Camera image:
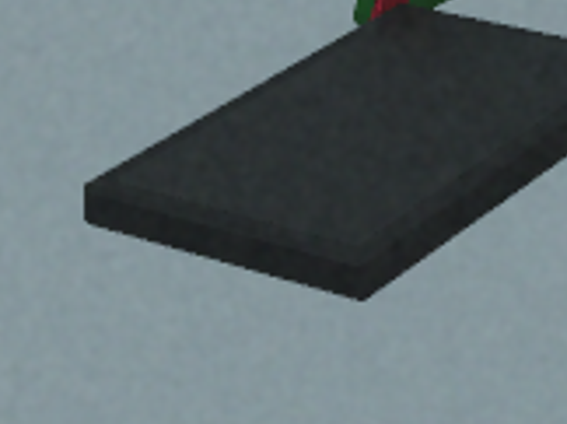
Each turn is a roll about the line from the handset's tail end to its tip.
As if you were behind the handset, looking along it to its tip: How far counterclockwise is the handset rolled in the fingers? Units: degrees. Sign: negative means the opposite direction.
-17

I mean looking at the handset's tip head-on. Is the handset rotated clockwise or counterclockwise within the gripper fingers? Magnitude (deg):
Counterclockwise, 17°

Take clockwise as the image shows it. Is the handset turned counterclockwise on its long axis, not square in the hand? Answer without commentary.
Yes
